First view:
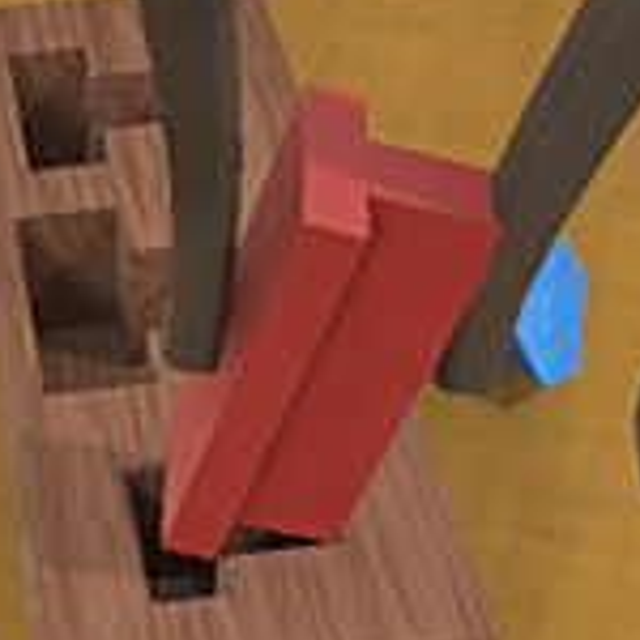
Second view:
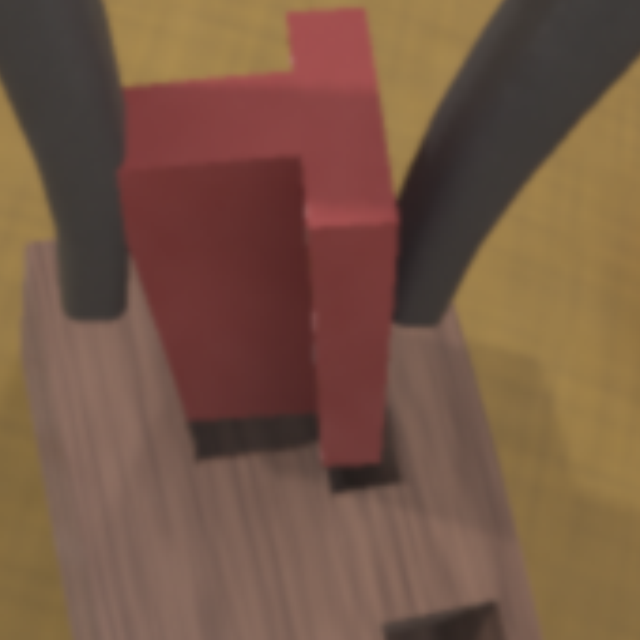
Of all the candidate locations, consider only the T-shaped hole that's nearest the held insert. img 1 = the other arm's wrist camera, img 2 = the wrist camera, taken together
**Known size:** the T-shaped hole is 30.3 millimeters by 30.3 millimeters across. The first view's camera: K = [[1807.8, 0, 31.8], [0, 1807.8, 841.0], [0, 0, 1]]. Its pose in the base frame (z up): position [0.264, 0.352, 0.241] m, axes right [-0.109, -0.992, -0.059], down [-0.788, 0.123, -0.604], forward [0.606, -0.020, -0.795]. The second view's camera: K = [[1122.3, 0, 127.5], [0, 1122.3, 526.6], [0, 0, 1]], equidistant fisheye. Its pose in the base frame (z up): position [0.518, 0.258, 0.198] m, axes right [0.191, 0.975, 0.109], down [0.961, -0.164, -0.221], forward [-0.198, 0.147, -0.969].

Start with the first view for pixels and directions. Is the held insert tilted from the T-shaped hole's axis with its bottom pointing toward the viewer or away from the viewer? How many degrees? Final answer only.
5° away

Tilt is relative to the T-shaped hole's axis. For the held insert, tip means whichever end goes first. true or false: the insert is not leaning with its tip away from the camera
false

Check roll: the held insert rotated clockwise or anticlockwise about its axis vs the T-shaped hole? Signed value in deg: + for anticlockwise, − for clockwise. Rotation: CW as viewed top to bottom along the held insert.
-11

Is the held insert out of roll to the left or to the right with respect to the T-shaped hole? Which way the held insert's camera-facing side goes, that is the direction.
left

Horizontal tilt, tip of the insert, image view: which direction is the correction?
Right

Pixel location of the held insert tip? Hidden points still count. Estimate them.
(250, 499)

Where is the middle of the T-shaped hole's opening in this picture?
(233, 521)

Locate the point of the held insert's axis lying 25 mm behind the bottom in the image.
(306, 383)

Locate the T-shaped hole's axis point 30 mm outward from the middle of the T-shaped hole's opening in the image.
(239, 365)

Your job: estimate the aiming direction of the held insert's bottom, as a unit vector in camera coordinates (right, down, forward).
[-0.22, 0.50, 0.84]

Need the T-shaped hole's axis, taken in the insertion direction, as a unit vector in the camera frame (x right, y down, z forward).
[0.06, 0.60, 0.80]

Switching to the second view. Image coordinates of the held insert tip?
(278, 381)

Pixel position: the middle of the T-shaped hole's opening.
(286, 400)

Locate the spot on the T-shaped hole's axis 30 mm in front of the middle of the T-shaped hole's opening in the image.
(344, 321)

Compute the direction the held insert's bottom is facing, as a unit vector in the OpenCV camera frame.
[0.18, 0.30, 0.94]

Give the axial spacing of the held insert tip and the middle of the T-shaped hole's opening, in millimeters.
5.4

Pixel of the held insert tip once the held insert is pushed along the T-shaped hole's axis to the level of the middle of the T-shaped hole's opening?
(270, 393)

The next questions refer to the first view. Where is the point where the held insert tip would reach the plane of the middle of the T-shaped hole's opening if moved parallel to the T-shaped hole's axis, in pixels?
(249, 525)
